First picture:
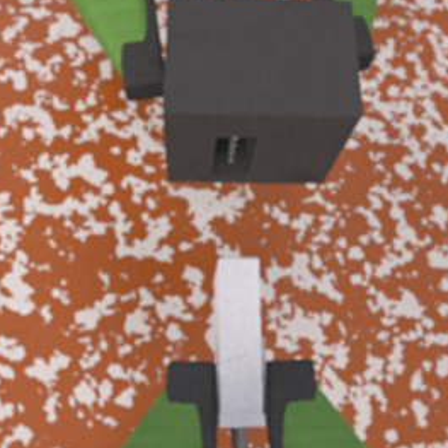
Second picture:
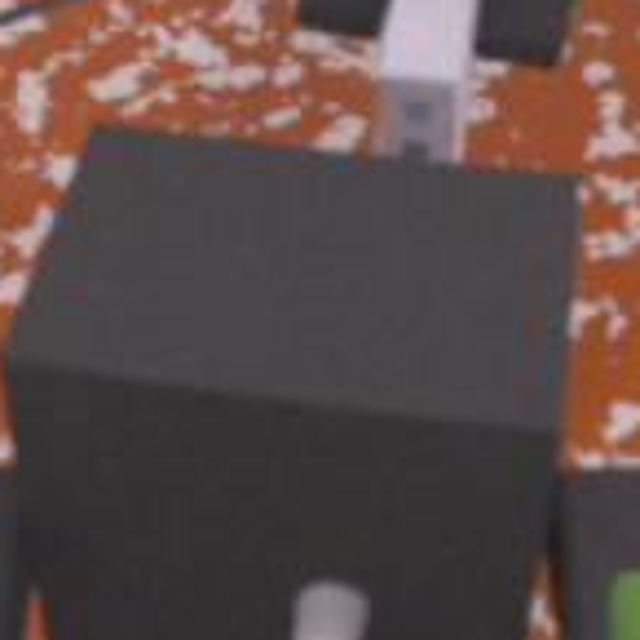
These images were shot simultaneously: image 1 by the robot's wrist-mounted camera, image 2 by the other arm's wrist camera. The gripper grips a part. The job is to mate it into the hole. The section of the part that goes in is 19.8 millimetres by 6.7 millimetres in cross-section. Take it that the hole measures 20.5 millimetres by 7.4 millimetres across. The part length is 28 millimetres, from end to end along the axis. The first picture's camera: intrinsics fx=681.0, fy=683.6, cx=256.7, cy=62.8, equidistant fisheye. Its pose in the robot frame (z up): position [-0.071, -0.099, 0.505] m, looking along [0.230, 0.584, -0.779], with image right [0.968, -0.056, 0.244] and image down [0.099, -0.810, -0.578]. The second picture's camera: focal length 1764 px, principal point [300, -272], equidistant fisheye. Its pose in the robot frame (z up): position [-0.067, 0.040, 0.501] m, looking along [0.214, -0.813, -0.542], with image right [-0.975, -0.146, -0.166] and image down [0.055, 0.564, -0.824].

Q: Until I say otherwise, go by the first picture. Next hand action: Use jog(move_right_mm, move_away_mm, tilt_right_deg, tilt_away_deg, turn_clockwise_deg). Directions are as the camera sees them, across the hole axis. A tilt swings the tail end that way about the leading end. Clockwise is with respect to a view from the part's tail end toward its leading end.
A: jog(-0.1, 0.0, 0, 0, 0)
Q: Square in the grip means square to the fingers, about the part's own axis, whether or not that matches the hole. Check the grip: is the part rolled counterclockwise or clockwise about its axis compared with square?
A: clockwise
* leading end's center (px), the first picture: [234, 268]
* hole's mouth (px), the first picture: [233, 157]
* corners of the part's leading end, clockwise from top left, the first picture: [218, 257], [258, 257], [248, 278], [214, 277]
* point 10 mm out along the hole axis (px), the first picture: [233, 207]
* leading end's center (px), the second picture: [413, 170]
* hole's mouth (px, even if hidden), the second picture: [381, 356]
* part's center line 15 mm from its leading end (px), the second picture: [432, 63]
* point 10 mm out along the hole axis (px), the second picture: [397, 265]
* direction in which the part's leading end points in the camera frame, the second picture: [-0.17, 0.45, -0.88]
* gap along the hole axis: 21.6 mm
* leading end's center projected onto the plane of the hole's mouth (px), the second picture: [379, 355]
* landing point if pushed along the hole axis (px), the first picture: [233, 157]
